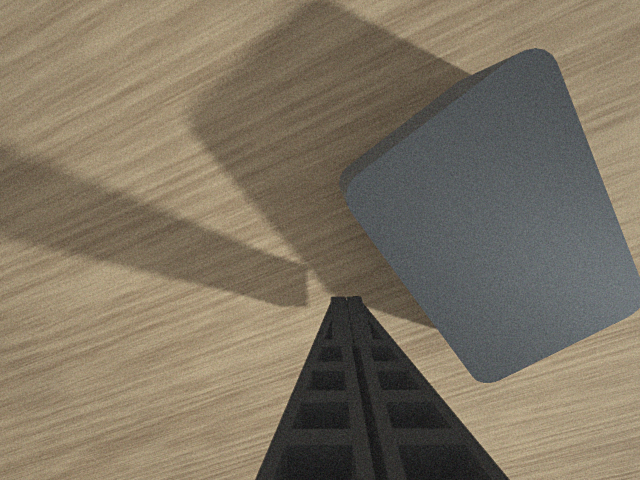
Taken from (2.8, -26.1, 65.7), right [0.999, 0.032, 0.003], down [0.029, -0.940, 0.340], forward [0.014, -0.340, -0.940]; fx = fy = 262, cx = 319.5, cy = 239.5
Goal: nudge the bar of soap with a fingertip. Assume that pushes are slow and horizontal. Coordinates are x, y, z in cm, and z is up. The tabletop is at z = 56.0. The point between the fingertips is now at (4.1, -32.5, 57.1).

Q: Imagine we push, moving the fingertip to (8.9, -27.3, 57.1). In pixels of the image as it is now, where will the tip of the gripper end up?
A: (501, 188)

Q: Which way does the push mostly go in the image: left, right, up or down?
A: right

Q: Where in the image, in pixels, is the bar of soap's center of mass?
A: (479, 238)

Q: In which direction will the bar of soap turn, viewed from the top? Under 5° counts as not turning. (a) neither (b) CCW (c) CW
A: c

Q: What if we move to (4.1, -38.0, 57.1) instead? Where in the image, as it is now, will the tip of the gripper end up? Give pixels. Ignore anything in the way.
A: (337, 417)
